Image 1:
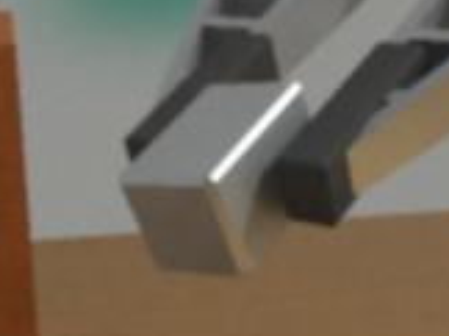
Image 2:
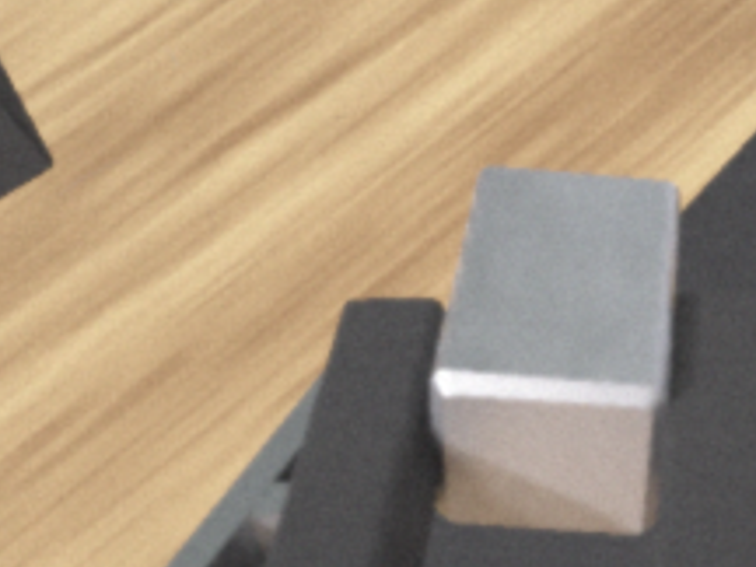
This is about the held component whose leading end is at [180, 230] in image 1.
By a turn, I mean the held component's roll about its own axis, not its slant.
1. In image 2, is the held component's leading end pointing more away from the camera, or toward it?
away
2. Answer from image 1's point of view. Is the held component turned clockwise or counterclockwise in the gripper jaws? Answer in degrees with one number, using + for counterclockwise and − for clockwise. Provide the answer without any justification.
8
